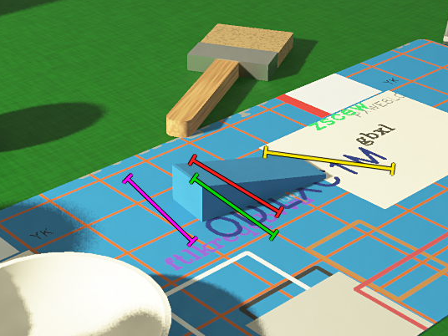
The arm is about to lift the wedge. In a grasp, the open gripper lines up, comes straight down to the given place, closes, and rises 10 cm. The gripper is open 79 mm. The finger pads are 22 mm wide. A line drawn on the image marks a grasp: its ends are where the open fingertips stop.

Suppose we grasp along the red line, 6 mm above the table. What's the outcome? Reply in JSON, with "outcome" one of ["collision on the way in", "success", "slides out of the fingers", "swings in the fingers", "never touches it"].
{"outcome": "success"}
